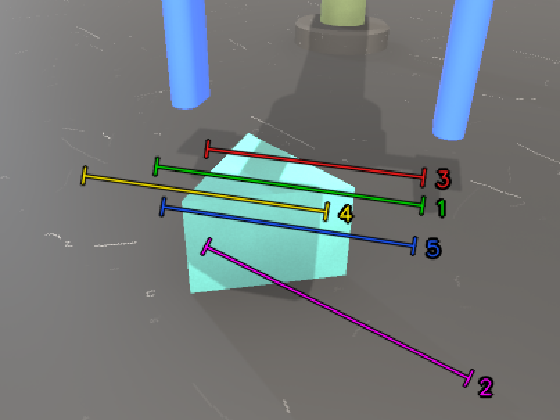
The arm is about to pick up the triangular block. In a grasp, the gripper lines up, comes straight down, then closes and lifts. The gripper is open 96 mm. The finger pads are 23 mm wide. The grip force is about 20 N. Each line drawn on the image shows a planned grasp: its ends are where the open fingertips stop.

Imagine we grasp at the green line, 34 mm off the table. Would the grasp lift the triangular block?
Yes
